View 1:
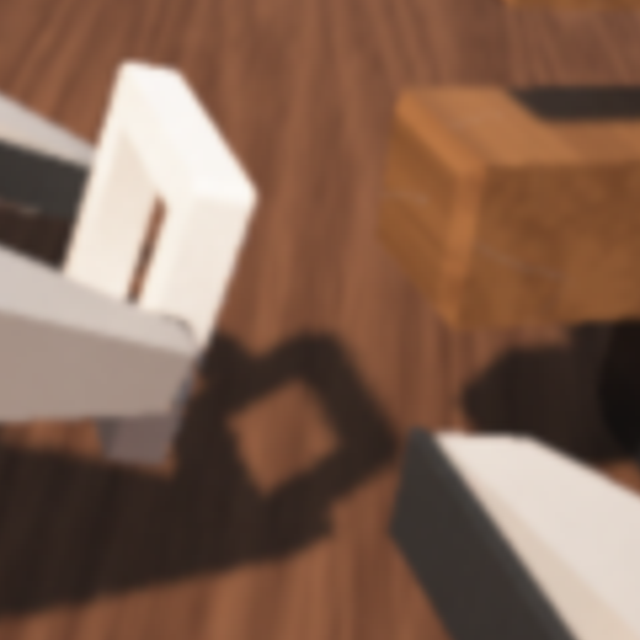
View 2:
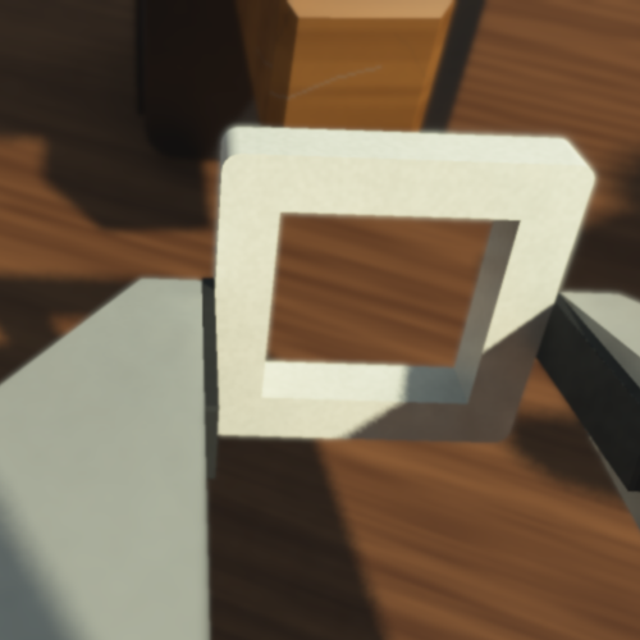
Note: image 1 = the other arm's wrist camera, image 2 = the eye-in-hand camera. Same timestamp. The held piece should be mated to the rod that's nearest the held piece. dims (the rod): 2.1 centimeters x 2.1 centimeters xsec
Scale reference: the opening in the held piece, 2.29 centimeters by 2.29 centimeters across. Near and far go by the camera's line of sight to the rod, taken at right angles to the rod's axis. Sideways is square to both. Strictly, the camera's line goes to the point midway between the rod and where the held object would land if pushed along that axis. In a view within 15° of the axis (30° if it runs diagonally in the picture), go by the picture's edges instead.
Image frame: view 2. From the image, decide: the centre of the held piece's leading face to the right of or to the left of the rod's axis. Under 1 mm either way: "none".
left
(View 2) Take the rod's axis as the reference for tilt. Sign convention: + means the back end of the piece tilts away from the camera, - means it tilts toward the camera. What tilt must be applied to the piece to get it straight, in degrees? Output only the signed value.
+13
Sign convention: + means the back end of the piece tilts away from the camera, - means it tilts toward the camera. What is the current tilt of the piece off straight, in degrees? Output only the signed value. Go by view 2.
-13
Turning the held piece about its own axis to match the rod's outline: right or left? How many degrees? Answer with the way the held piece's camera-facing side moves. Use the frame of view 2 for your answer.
0°
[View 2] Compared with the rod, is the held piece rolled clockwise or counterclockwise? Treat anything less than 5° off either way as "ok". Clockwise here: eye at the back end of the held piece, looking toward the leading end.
ok
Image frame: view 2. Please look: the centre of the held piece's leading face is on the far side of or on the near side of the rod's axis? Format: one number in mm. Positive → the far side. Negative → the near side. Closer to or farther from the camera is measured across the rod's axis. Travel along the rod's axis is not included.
4.9
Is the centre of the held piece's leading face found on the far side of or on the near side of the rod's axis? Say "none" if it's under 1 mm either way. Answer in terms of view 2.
far side
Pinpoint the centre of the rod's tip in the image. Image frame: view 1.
(415, 207)
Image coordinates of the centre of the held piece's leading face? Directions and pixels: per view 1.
(171, 262)
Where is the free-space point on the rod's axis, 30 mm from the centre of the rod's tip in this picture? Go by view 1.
(173, 222)
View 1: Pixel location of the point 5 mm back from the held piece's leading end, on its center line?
(130, 255)
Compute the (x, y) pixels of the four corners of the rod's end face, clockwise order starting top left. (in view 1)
(394, 111), (459, 174), (435, 308), (375, 238)
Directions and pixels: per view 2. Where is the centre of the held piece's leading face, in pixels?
(371, 281)
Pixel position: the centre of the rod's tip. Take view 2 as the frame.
(357, 82)
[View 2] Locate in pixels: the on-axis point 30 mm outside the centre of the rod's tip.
(412, 243)
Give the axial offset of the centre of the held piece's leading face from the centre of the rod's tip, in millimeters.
28.8 mm
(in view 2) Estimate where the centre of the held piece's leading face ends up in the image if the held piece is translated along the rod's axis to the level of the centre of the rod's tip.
(327, 126)
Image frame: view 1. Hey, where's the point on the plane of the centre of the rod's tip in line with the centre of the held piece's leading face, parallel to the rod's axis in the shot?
(397, 246)
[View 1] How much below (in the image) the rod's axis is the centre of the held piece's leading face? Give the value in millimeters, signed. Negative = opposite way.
4.4
